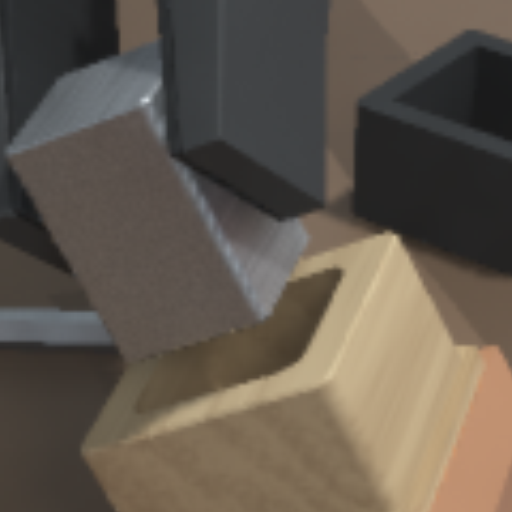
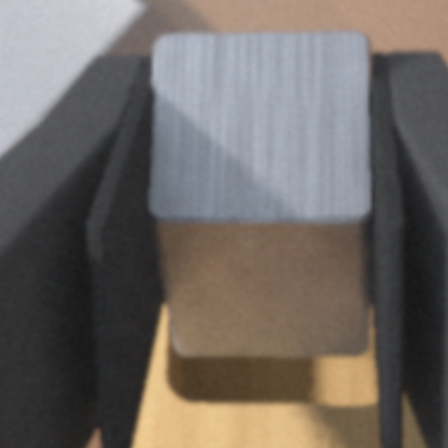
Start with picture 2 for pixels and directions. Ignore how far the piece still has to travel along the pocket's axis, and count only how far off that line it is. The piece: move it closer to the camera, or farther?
Closer
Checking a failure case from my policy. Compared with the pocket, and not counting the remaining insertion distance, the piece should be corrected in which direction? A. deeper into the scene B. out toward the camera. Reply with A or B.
B
